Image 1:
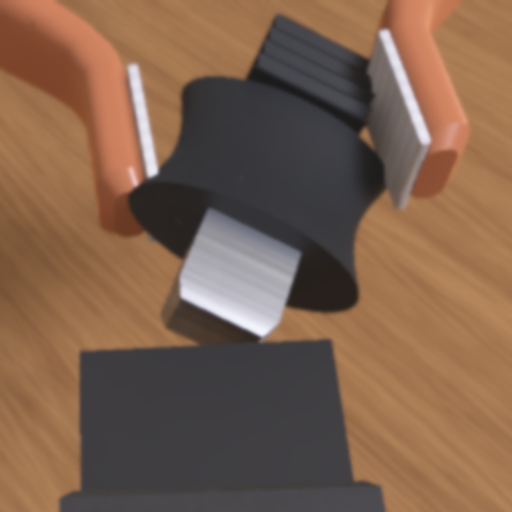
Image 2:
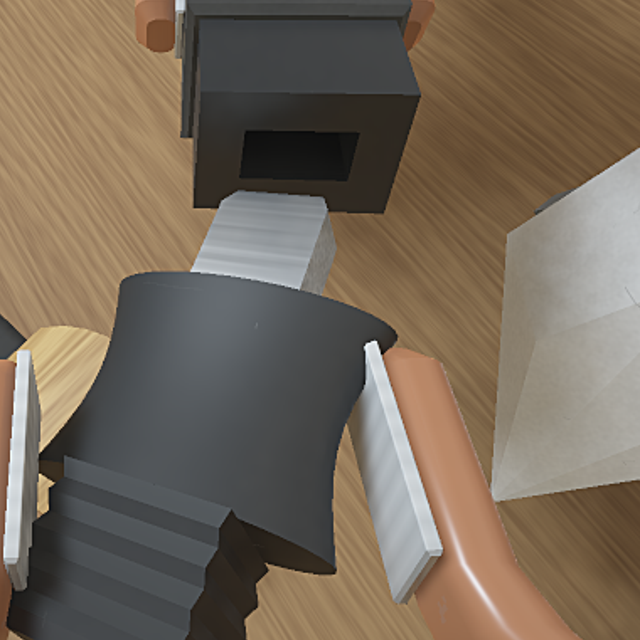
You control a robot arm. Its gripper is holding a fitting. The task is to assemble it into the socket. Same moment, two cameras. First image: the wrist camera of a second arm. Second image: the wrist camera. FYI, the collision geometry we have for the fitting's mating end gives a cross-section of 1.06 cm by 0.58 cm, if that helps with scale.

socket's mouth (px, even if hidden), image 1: (198, 395)
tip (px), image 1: (212, 332)
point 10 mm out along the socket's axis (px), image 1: (192, 308)
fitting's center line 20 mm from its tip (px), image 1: (260, 205)
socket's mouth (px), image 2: (297, 156)
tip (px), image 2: (284, 209)
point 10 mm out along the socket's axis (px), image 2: (306, 223)
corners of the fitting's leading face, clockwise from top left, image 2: (238, 190), (323, 197), (331, 228), (249, 220)
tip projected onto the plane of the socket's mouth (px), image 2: (278, 160)
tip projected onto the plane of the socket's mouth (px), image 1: (218, 398)
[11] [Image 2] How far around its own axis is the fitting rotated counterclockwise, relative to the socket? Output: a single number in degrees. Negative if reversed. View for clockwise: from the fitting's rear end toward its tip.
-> +18
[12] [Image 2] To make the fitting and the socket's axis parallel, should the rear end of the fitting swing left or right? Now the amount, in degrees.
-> 21 degrees right
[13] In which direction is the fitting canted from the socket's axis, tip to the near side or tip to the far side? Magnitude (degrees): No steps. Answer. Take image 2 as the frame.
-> 5 degrees to the near side
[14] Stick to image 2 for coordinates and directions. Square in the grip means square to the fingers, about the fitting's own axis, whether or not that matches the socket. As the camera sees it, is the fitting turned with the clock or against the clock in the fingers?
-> against
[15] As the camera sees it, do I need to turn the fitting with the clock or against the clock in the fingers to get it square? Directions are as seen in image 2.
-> with
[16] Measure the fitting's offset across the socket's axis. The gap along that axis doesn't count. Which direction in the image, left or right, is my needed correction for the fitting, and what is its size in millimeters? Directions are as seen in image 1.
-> Left, 2 mm
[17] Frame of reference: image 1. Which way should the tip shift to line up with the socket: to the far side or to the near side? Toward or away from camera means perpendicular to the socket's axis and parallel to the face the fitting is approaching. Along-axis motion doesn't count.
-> near side
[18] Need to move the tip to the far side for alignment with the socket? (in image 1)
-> no
